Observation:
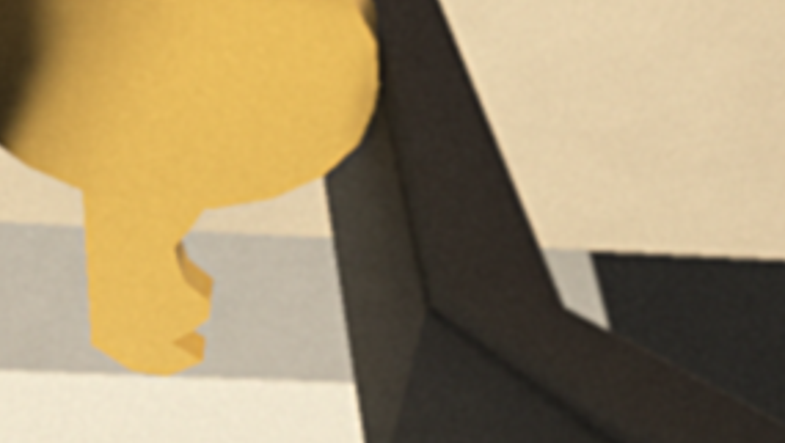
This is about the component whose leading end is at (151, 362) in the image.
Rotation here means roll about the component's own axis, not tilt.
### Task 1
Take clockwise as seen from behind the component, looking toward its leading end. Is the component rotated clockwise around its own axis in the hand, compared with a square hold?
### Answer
yes
